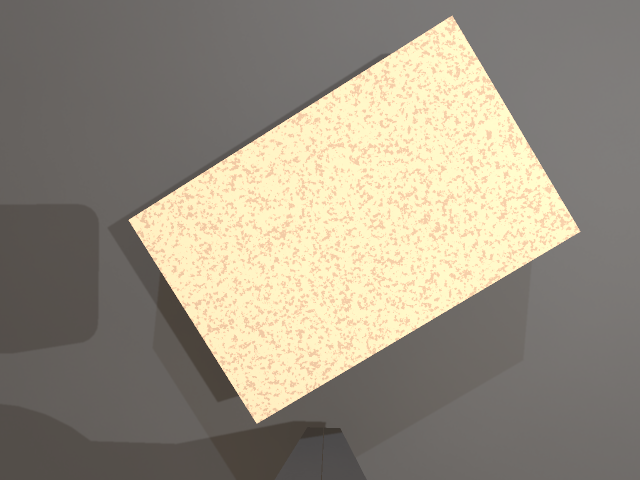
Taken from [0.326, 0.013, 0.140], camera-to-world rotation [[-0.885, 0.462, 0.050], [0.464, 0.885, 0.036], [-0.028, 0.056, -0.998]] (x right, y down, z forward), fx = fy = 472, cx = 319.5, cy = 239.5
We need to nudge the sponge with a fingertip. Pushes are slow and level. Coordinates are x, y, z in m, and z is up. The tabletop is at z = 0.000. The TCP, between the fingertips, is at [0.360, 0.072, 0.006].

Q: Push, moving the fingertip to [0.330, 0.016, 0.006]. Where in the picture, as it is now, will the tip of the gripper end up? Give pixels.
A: [327, 230]

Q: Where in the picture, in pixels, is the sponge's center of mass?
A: [349, 224]

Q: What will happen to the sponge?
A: It slides, and turns clockwise by about 30° (seen from above).

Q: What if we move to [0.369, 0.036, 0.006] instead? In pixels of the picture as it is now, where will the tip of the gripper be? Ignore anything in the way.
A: [239, 353]

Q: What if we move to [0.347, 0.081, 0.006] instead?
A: [378, 455]
